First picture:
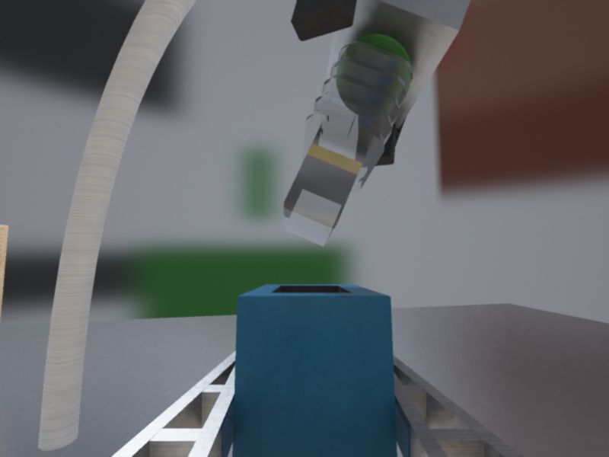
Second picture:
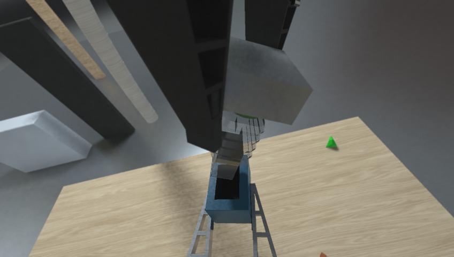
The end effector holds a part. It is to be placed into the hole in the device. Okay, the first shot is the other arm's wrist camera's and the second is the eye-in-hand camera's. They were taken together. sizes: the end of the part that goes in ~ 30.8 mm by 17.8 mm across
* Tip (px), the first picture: (305, 229)
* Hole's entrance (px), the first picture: (310, 288)
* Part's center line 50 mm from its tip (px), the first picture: (355, 117)
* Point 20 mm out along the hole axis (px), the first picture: (310, 228)
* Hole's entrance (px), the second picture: (227, 180)
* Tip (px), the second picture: (222, 163)
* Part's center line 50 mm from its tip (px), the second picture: (237, 119)
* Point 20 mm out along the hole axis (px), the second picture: (223, 169)
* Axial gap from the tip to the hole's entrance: 20.3 mm
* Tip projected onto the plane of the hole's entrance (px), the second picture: (226, 175)
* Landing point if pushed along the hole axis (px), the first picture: (305, 287)

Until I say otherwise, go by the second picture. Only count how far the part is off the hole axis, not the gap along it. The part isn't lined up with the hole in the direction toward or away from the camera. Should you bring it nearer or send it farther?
Nearer

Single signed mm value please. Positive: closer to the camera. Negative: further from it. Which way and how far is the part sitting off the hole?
-5.8

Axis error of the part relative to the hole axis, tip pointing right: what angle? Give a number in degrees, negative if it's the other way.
-24

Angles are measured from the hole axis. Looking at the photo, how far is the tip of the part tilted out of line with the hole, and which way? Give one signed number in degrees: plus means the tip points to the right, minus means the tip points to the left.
-24°

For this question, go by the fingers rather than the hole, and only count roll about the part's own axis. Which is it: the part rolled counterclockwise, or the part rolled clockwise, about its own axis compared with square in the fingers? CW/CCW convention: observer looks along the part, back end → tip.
Counterclockwise

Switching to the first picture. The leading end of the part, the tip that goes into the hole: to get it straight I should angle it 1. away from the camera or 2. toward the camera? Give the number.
1

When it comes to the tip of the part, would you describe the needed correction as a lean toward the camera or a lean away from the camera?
Away

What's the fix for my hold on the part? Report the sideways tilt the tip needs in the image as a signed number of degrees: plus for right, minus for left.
23°

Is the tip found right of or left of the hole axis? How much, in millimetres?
Left, 1.5 mm

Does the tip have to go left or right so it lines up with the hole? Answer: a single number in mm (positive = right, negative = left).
1.5
